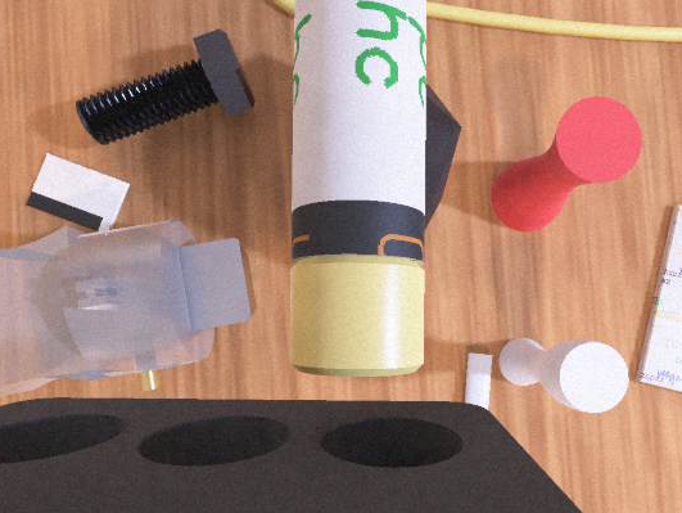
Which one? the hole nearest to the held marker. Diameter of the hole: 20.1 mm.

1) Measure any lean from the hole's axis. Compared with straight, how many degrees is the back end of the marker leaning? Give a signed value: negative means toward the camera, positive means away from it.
+4.4°
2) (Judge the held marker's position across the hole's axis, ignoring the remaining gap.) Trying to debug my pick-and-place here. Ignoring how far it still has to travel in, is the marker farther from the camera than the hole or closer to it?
Closer
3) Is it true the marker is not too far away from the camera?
Yes
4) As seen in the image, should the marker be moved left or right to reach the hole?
Right
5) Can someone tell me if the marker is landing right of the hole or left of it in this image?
It's landing left of it.
